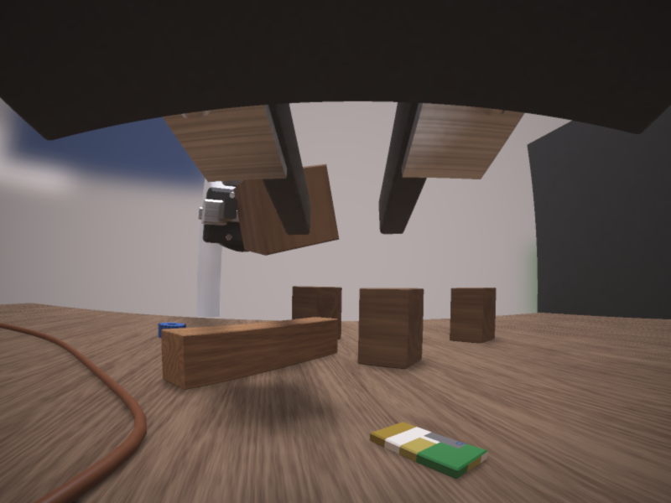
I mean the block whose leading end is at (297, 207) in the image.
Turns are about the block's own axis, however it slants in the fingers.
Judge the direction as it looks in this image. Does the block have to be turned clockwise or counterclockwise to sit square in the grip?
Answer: clockwise

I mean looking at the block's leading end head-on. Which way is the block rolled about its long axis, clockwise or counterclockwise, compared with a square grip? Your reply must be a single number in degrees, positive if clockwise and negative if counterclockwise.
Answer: -15

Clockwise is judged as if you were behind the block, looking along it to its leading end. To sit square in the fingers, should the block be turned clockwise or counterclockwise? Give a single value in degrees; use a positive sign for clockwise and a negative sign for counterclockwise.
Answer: -15

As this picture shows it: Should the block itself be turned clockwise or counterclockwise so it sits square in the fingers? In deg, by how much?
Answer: 15° clockwise
